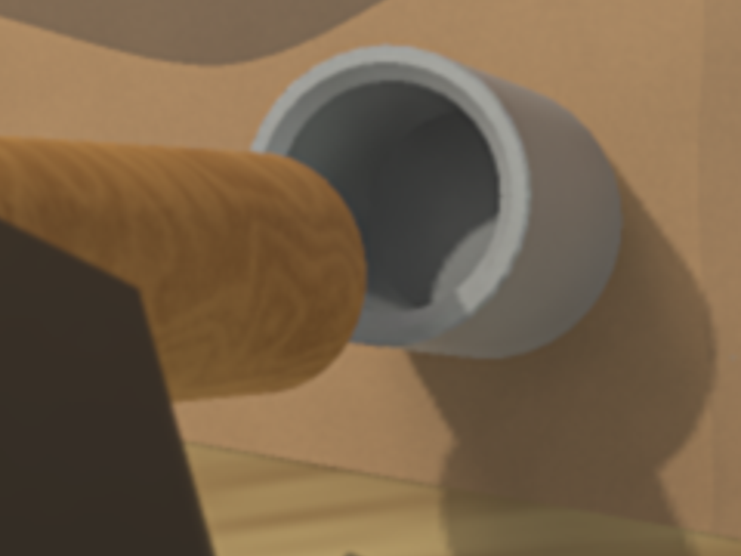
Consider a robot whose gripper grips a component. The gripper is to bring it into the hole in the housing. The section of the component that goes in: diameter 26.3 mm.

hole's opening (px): (380, 194)
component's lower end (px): (255, 272)
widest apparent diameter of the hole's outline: 234 px
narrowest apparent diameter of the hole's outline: 221 px
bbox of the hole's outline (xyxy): [272, 78, 493, 311]
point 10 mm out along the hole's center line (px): (344, 185)
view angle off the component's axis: 29°
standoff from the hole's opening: 17.0 mm
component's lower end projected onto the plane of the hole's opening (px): (319, 282)
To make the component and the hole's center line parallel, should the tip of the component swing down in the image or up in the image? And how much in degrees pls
5° down
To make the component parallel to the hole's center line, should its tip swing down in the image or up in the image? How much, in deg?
5° down
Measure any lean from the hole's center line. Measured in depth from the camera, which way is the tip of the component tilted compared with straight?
Toward the camera
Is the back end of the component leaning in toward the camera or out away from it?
away
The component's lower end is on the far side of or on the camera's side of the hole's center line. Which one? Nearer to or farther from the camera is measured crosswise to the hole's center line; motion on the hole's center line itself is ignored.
far side
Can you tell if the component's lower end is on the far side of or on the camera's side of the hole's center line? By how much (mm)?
5.3 mm to the far side
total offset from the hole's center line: 12.4 mm
